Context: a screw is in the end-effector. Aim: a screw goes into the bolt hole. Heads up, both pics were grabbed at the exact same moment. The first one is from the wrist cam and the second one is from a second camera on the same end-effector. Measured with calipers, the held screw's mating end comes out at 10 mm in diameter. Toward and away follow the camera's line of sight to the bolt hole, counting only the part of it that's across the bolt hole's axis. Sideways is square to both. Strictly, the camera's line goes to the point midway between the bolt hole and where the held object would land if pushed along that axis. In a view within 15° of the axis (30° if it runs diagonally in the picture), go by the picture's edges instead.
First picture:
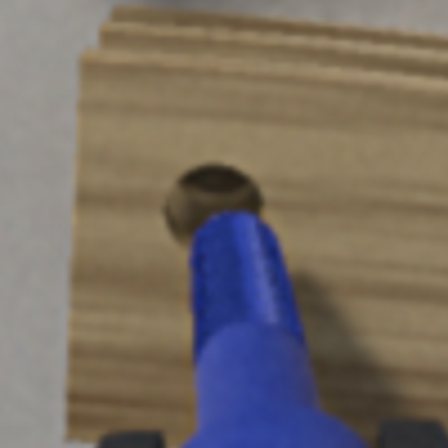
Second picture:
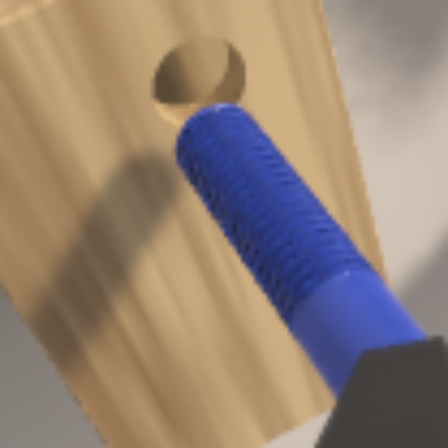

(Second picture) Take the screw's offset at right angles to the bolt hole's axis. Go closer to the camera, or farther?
Closer.
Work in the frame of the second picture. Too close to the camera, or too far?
Too far.
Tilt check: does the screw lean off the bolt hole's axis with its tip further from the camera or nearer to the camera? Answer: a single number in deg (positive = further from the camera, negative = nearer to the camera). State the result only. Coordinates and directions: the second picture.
-3
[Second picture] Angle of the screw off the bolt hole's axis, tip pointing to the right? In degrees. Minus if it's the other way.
0
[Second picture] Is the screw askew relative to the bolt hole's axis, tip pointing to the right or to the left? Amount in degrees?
0 deg
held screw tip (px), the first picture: (234, 253)
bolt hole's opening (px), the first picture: (214, 212)
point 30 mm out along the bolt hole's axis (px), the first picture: (209, 316)
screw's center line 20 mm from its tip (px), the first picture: (246, 326)
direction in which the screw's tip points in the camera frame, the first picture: [0.03, -0.42, 0.91]
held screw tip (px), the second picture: (214, 141)
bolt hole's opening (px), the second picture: (200, 83)
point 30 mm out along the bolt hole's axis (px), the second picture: (311, 227)
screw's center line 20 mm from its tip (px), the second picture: (292, 247)
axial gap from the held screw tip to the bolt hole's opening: 7.6 mm
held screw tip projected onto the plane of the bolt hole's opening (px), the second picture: (191, 108)
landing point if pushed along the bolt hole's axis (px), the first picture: (234, 230)
